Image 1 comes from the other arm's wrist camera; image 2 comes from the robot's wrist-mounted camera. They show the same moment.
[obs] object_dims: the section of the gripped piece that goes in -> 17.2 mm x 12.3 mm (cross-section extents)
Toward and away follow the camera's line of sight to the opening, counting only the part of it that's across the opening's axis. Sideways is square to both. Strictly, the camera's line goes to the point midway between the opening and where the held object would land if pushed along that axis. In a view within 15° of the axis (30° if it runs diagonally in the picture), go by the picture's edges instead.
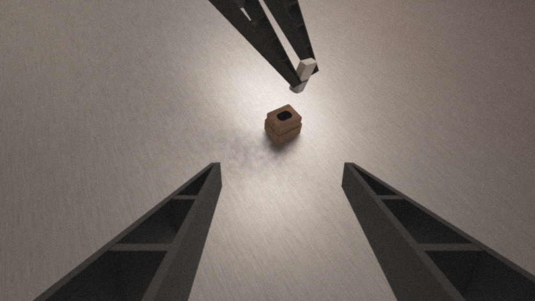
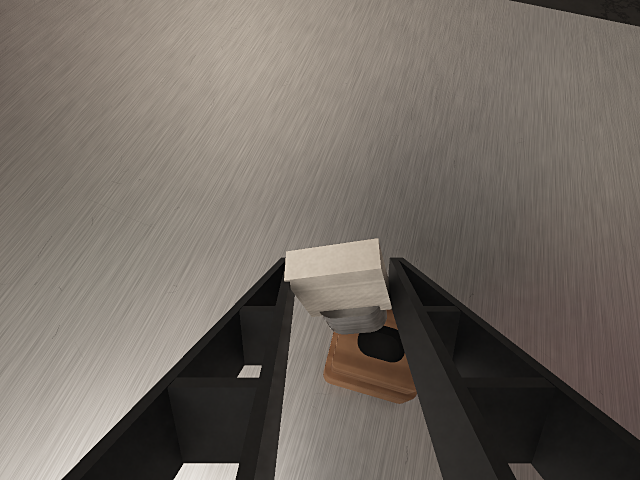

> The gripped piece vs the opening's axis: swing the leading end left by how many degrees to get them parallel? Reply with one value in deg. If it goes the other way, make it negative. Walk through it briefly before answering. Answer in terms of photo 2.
Leading end at [357, 313]
30 mm back along its center line: [332, 262]
If it were straight, that would be at [375, 271]
The difference has a component of 41.2 px left
At about 4.5 px/mm, that's 41.2 / 4.5 = 9.2 mm
Its top leans asin(9.2 / 30) = 18° that way, so its leading end points right
Answer: 18
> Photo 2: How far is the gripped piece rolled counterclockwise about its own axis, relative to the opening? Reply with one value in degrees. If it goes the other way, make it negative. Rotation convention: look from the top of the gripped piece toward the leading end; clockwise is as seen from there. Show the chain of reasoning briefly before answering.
Across its leading end, its midline runs from [330, 316] to [385, 311]
Matched to the opening, that would run from [330, 309] to [385, 318]
So it's rolled about 15° counterclockwise
Answer: 15
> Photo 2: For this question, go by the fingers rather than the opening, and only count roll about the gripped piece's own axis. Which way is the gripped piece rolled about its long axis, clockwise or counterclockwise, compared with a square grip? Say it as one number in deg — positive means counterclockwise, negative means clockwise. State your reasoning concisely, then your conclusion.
Across its leading end, its midline runs from [330, 316] to [385, 311]
Square in the fingers, that would run from [330, 316] to [385, 310]
So it's rolled about 1° clockwise
Answer: -1
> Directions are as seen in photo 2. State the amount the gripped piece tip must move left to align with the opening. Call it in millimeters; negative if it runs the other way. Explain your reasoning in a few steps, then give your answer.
Leading end at [357, 313], opening at [381, 342]
Gap along the axis ≈ 29.7 mm
Pushed straight in, it lands at [346, 339]
Its miss has a component of 31.7 px left
Scale that way ≈ 2.84 px/mm
Offset = 31.7 / 2.84 = 11.2 mm
Answer: -11.2
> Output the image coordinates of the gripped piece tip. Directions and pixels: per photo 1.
[295, 89]
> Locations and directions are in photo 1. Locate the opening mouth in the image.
[284, 115]
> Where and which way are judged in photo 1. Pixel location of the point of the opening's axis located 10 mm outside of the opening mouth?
[285, 109]
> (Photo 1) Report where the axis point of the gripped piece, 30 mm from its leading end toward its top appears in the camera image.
[308, 62]
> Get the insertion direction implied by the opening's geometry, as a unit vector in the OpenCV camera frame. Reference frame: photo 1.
[-0.05, 0.58, 0.81]
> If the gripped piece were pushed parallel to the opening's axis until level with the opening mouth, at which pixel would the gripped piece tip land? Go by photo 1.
[292, 110]
